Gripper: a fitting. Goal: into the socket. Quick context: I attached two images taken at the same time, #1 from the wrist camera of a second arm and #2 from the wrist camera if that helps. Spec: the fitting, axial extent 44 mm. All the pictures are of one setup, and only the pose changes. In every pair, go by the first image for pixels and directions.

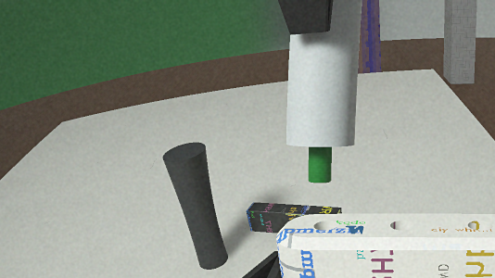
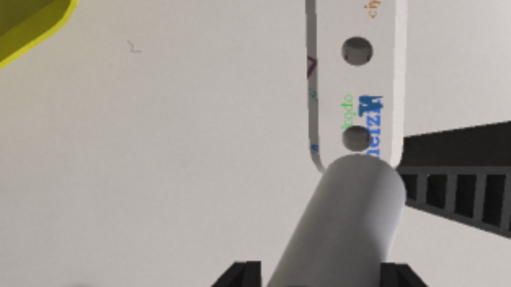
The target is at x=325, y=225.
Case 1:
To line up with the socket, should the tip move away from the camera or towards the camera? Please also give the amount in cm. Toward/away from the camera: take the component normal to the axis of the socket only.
0.29 cm away
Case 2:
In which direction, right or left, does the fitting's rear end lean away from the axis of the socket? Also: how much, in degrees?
4.9° right
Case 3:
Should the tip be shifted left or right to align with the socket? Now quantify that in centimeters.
0.06 cm right
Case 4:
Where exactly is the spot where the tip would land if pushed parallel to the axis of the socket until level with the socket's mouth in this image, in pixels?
x=323, y=230

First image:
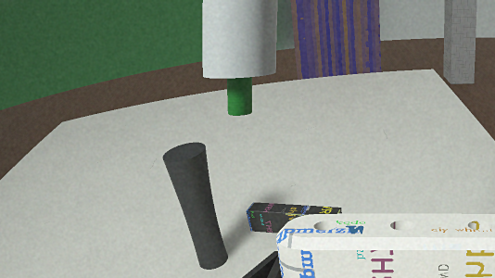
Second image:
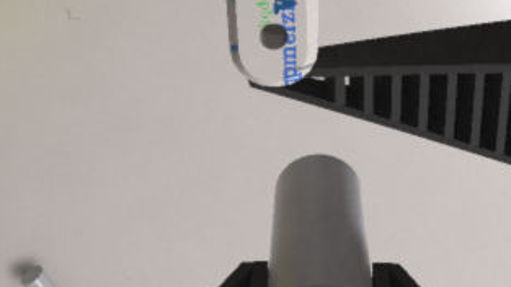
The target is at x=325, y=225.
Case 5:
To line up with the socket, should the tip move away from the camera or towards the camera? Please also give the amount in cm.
0.41 cm away
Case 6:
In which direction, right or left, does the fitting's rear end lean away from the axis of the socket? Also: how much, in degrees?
3.8° right
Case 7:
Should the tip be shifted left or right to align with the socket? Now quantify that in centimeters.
1.58 cm right
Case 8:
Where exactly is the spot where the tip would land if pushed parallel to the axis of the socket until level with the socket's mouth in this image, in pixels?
x=255, y=241

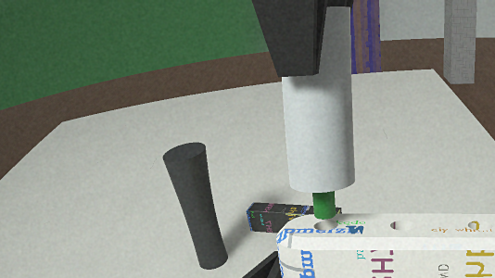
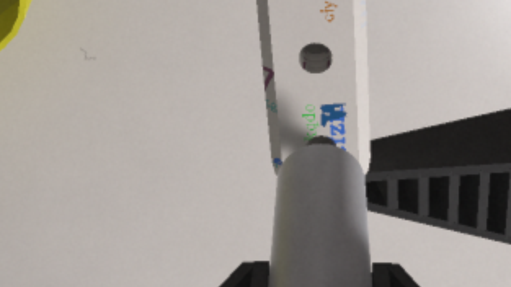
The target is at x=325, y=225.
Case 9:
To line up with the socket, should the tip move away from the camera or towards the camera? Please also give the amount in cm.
0.00 cm
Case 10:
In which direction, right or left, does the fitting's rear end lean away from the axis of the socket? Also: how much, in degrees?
0.1° left
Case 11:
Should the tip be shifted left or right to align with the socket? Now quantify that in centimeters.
0.00 cm
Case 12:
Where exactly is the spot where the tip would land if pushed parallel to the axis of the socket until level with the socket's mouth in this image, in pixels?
x=325, y=225
